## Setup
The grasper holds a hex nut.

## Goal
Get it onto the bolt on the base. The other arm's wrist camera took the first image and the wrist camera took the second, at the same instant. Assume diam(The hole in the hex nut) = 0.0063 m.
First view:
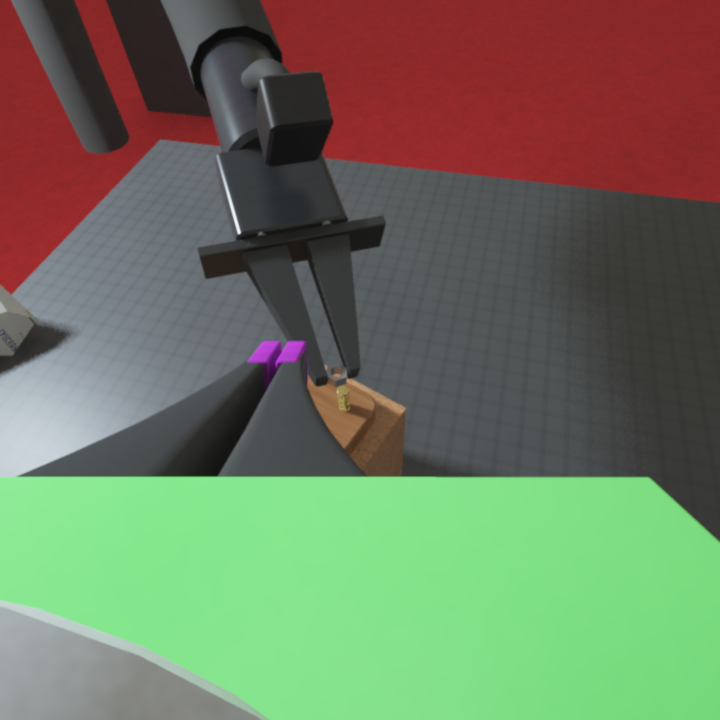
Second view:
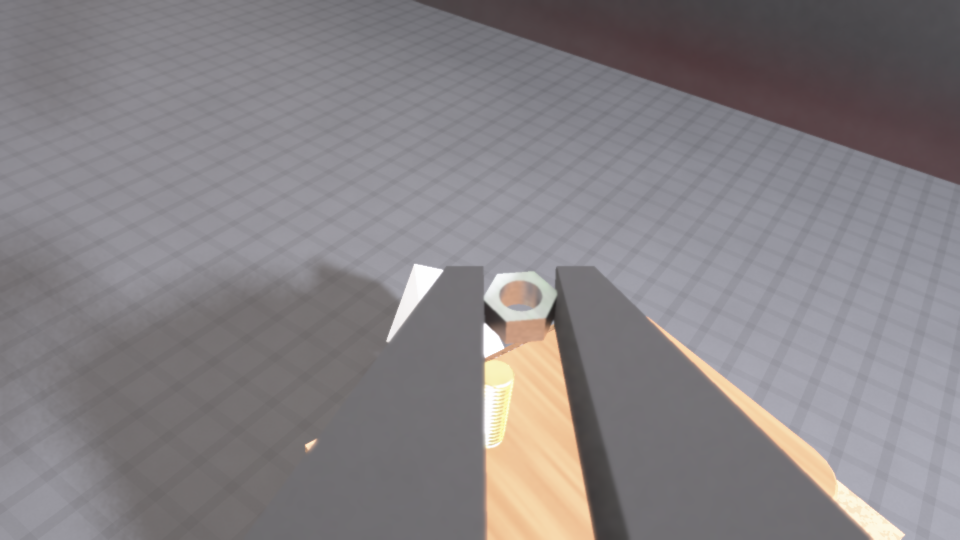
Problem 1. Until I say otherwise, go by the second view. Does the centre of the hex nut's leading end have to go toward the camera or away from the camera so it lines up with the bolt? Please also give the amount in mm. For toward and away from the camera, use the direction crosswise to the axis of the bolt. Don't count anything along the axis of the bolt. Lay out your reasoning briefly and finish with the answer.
The second view: lower end at (519, 319), bolt at (496, 372)
The first view: lower end at (336, 379), bolt at (342, 390)
Let g be the gap along the axis, d the offset away from the second view's camera, and s the offset to the right in the second view
s ≈ 2.2 mm
In the second view it looks 8.4 mm out along the axis: 0.68 g + 0.73 d - 0.01 s = 8.4
In the first view it looks 5.5 mm out along the axis: 0.56 g - 0.83 d - 0.06 s = 5.5
Solving: g = 11.4 mm, d = 0.9 mm
Answer: 0.9 mm toward
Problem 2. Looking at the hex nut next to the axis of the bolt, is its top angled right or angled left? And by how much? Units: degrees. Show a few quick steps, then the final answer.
Lower end at (519, 319)
10 mm back along its center line: (522, 270)
If it were straight, that would be at (528, 267)
The difference has a component of 5.6 px left
At about 7.13 px/mm, that's 5.6 / 7.13 = 0.8 mm
Its top leans asin(0.8 / 10) = 5° that way, so its lower end points right
Answer: 5° left
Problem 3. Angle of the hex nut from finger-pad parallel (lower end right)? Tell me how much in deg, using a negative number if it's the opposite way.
0
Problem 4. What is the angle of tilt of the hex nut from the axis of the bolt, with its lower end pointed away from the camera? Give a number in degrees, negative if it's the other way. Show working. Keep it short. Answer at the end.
Lower end at (519, 319)
10 mm back along its center line: (522, 270)
If it were straight, that would be at (528, 267)
The difference has a component of 3.9 px toward the camera
At about 4.41 px/mm, that's 3.9 / 4.41 = 0.9 mm
Its top leans asin(0.9 / 10) = 5° that way, so its lower end points away from the camera
Answer: 5
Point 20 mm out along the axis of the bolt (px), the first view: (339, 366)
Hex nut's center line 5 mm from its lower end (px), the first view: (336, 372)
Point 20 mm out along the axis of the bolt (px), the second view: (510, 276)
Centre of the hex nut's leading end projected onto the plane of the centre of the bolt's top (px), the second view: (510, 371)
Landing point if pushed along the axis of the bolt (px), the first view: (338, 392)
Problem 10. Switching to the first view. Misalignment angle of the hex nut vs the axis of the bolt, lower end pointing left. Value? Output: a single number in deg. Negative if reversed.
4
